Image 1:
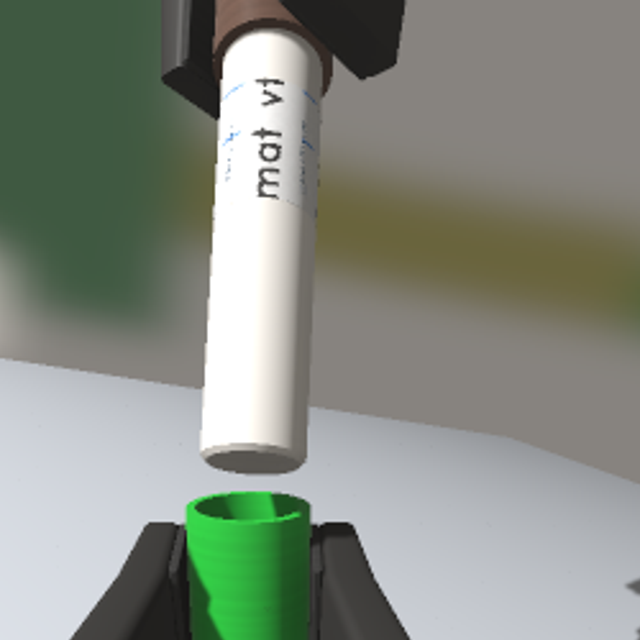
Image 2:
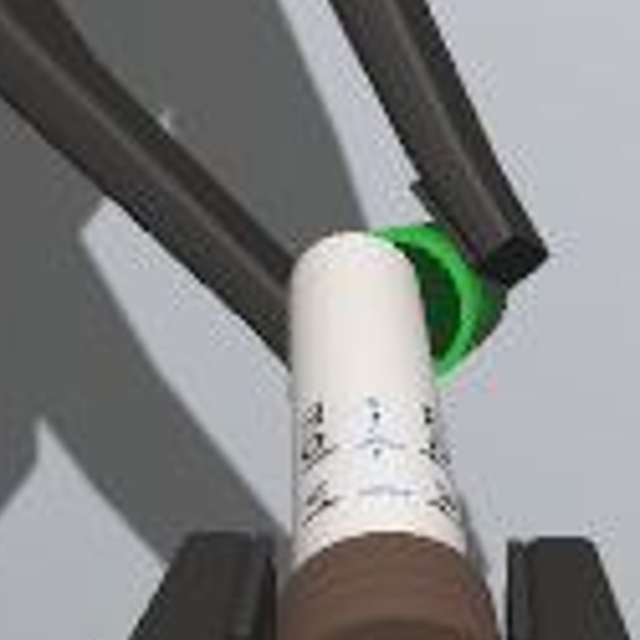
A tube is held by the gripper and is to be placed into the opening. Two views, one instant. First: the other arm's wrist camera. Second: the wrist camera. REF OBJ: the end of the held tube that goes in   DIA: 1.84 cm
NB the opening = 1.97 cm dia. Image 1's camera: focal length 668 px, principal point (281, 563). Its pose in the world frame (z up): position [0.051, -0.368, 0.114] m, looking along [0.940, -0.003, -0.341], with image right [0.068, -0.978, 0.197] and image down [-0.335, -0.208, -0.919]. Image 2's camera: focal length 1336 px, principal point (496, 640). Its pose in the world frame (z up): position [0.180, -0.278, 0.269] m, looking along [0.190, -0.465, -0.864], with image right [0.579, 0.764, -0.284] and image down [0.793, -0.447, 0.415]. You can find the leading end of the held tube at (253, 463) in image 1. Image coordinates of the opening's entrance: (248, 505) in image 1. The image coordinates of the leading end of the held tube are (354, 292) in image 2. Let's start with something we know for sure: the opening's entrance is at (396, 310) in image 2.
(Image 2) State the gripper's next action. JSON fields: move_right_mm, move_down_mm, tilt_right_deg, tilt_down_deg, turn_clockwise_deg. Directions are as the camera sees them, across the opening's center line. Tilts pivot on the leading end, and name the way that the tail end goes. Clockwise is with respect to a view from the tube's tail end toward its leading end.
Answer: {"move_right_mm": 4.2, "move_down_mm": 3.2, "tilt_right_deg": -14, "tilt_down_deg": -21, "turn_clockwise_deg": 0}
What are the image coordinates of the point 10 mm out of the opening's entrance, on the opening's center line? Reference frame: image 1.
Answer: (247, 452)
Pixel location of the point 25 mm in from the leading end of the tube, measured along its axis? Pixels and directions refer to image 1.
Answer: (260, 325)
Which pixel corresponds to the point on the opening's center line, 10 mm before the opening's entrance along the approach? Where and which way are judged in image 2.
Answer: (382, 316)
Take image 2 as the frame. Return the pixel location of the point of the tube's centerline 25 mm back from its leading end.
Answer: (362, 379)
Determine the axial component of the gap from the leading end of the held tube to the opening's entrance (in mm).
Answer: 8.9
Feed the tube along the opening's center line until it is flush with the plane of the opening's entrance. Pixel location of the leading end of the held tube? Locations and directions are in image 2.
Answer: (368, 288)
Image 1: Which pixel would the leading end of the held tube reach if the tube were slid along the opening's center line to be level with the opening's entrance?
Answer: (253, 513)
